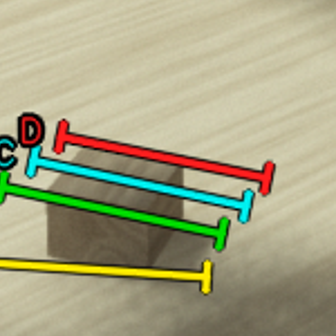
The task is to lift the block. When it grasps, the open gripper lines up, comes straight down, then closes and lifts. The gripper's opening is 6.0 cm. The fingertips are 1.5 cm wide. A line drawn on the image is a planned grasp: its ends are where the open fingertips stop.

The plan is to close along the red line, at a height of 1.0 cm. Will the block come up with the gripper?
No
